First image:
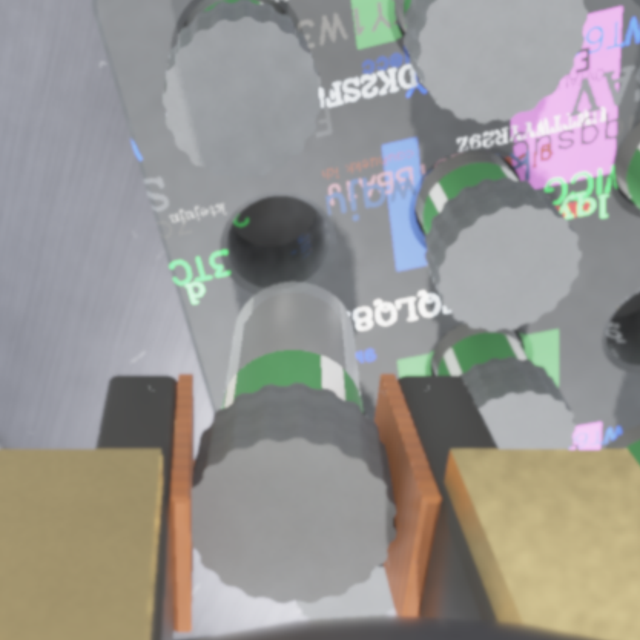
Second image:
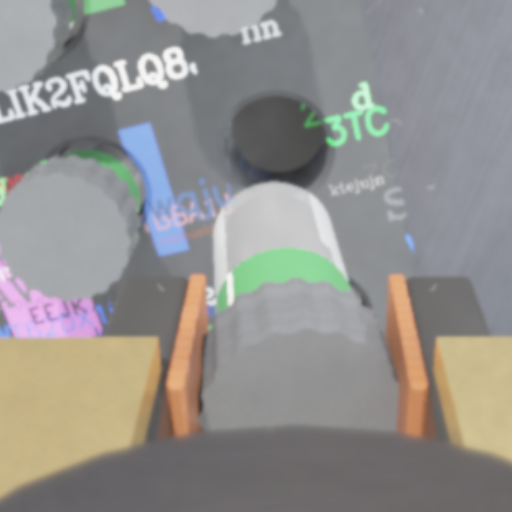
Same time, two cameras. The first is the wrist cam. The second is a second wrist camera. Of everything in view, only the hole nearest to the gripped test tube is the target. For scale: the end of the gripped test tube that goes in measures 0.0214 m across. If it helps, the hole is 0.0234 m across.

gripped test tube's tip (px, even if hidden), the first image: [293, 334]
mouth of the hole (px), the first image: [278, 247]
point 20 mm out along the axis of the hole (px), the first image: [284, 290]
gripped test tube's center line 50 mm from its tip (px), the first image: [290, 502]
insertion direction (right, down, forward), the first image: [0.00, -0.61, 0.80]
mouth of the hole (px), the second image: [276, 150]
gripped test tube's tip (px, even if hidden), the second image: [272, 236]
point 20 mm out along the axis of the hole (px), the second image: [274, 174]
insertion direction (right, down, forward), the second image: [0.00, -0.43, 0.90]
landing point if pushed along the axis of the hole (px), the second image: [277, 169]
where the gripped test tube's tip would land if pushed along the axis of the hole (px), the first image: [278, 228]
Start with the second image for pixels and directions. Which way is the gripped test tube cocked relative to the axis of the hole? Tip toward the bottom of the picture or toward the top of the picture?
up
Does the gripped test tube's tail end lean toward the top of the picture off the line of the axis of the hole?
no
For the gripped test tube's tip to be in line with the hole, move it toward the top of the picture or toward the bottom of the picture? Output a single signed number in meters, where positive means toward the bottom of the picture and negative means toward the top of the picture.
-0.0045
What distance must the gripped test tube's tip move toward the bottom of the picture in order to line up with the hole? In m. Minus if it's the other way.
-0.0045
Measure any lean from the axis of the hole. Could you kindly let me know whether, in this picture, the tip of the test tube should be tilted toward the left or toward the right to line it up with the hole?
The tip should be tilted toward the right.
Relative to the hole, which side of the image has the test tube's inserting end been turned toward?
Left
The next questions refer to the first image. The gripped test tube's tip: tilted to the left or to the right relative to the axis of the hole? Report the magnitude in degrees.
right, 4 degrees
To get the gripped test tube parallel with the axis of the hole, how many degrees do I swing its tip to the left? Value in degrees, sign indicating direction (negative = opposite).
4
